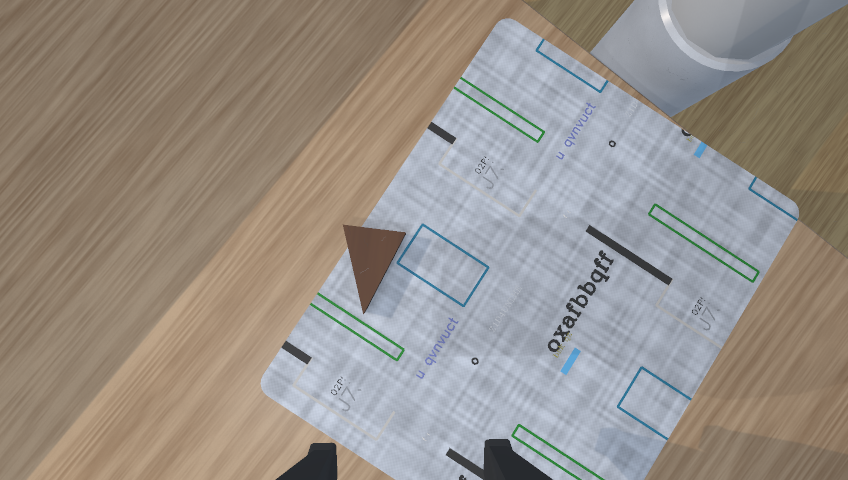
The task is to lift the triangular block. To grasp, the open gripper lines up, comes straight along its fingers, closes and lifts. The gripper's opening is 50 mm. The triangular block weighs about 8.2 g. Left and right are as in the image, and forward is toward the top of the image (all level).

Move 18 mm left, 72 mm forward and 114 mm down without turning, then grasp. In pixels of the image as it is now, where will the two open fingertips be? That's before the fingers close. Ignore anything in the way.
(338, 255) and (422, 254)

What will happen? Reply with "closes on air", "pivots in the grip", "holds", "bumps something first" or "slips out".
holds

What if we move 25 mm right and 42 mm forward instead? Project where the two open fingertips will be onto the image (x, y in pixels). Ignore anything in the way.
(410, 336) and (553, 334)

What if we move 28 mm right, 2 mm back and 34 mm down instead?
(418, 428) and (537, 426)

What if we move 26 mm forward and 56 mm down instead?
(357, 351) and (463, 350)

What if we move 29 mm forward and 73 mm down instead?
(361, 338) and (459, 336)

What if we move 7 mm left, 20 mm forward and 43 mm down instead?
(337, 372) and (451, 370)
